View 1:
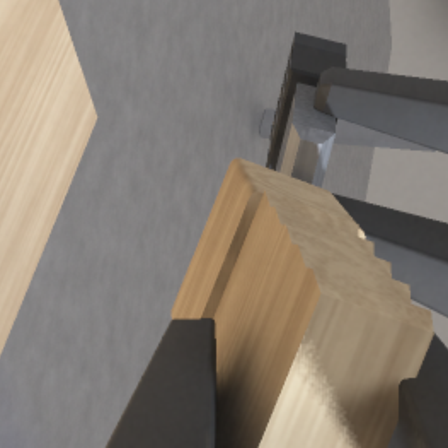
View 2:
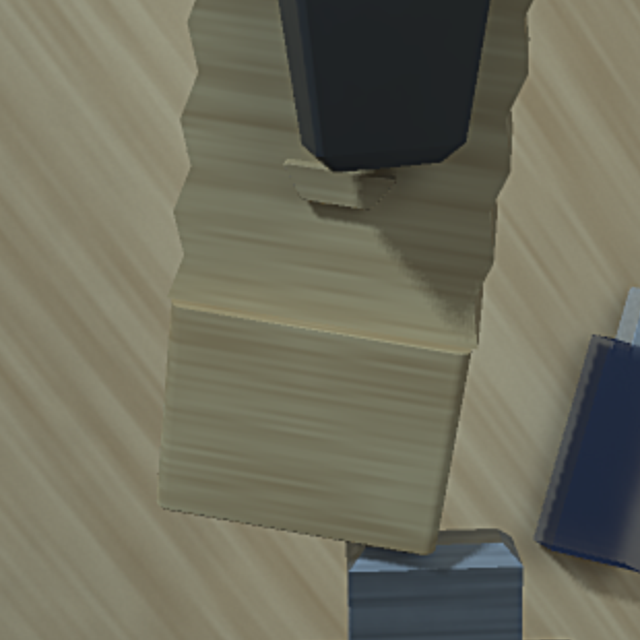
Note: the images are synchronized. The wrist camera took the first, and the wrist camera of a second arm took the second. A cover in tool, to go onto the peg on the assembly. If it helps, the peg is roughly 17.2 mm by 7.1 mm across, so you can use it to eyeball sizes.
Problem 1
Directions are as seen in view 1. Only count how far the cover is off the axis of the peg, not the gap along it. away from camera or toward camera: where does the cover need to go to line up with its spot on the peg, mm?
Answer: toward camera, 12 mm
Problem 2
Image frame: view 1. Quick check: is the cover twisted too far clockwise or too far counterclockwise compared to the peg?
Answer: clockwise
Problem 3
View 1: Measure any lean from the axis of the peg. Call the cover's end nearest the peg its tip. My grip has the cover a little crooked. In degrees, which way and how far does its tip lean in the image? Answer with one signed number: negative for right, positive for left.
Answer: 11°
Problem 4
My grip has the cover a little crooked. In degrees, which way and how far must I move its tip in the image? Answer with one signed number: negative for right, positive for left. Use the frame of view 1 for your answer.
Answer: -11°
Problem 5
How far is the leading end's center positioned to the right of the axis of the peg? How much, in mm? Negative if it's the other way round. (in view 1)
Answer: -6
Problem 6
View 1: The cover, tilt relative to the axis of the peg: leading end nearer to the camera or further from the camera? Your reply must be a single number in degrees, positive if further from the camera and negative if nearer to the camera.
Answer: +7
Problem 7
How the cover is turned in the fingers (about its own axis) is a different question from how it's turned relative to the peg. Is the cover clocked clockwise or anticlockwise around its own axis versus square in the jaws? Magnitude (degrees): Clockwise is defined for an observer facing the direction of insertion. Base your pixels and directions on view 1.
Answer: clockwise, 23°
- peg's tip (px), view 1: (300, 181)
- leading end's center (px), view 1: (251, 254)
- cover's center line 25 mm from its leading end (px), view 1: (277, 310)
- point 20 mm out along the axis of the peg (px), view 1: (297, 227)
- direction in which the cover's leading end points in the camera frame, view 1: [-0.13, -0.10, 0.99]
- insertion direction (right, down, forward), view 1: [0.07, -0.19, 0.98]
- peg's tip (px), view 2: (432, 537)
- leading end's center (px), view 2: (306, 486)
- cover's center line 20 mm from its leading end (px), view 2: (329, 311)
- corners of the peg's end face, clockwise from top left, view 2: (363, 532), (497, 528), (502, 542), (365, 547)
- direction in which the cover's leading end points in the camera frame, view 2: [-0.12, 0.90, 0.42]
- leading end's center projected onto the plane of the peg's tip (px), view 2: (307, 522)
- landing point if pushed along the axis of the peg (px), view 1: (253, 245)
